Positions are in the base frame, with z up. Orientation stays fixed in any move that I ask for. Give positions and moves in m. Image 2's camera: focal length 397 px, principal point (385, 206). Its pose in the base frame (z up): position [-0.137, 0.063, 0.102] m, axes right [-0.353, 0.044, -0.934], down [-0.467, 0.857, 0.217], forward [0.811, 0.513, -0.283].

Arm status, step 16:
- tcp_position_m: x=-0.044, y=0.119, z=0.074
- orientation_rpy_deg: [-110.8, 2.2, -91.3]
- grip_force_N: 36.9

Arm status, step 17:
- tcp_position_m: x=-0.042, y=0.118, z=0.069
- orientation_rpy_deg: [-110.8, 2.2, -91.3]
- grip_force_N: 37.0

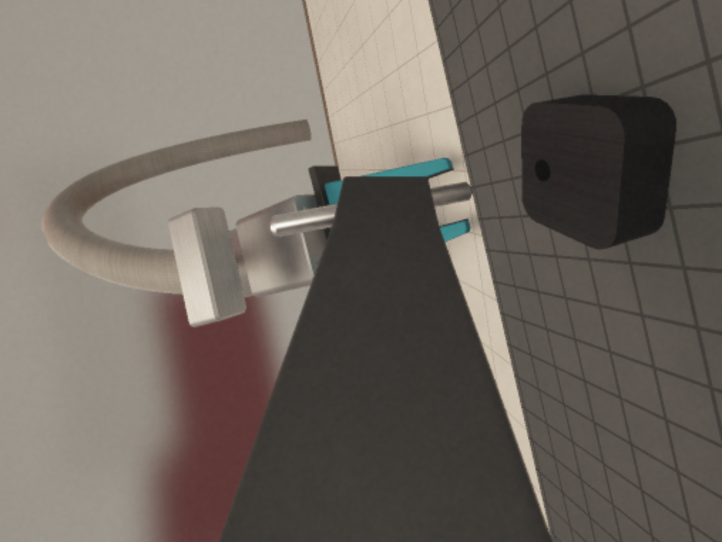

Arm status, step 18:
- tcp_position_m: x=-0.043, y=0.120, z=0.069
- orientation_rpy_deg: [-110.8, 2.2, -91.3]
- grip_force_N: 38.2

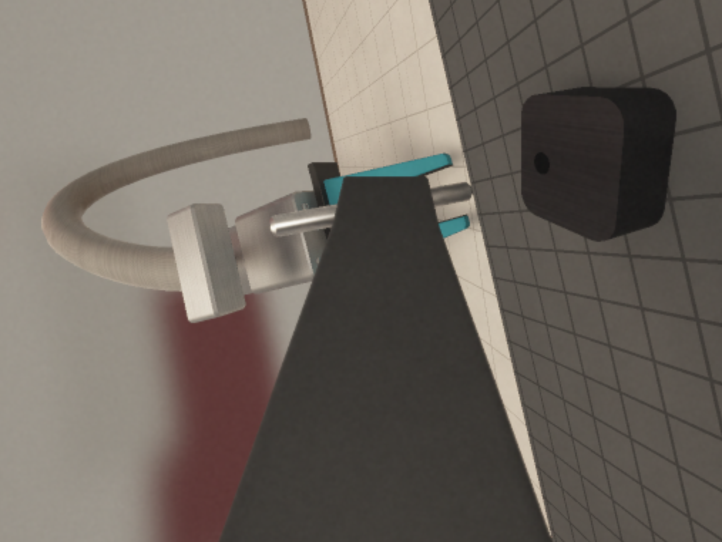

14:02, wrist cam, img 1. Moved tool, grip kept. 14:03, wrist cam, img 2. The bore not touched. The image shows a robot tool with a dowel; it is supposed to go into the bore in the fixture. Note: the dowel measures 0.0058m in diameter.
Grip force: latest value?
38.2 N

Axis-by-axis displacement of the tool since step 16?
x=0.001, y=0.001, z=-0.005

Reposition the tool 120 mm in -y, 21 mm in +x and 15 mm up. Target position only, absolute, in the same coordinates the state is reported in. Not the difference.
x=-0.022, y=0.000, z=0.084
